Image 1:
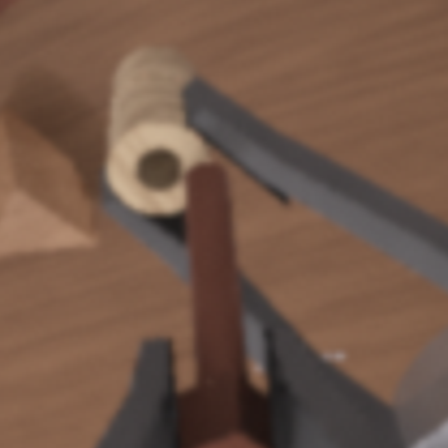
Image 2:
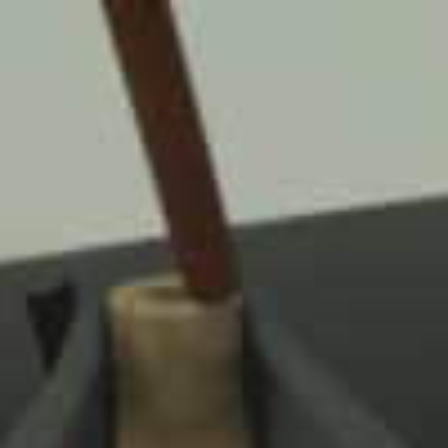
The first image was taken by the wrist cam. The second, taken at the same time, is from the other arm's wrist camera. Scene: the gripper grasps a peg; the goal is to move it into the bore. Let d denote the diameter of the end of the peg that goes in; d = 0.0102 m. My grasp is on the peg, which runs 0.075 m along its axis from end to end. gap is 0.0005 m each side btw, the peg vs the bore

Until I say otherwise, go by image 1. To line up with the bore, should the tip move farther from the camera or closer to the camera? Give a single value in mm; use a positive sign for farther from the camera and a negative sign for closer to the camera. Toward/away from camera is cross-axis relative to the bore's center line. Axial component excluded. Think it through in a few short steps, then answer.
Image 1: tip at [205, 173], bore at [159, 169]
Image 2: tip at [216, 295], bore at [174, 293]
Let g be the gap along the axis, d the offset away from image 1's camera, and s the offset to the right in image 1
s ≈ 10.4 mm
In image 1 it looks 1.1 mm out along the axis: 0.44 g + 0.9 d - 0.05 s = 1.1
In image 2 it looks -0.7 mm out along the axis: 0.96 g - 0.21 d - 0.19 s = -0.7
Solving: g = 1.6 mm, d = 1.0 mm
Answer: -1.0
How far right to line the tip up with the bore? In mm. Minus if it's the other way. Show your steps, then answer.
Tip at [205, 173], bore at [159, 169]
Gap along the axis ≈ 1.5 mm
Pushed straight in, it lands at [205, 170]
Its miss has a component of 45.8 px right
Scale that way ≈ 4.42 px/mm
Offset = 45.8 / 4.42 = 10.4 mm
Answer: -10.4
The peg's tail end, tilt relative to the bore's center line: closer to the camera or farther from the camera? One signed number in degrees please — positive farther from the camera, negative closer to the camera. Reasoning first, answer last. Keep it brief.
Tip at [205, 173]
50 mm back along its center line: [220, 350]
If it were straight, that would be at [220, 292]
The difference has a component of 64.6 px farther from the camera
At about 4.29 px/mm, that's 64.6 / 4.29 = 15.1 mm
Its tail end leans asin(15.1 / 50) = 18° that way, so its tip points closer to the camera
Answer: 18
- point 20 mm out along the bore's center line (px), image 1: [160, 211]
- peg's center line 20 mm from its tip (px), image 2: [188, 191]
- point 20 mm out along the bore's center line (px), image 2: [169, 182]
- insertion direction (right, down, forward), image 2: [0.05, 0.94, 0.34]
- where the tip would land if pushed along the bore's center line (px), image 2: [216, 304]
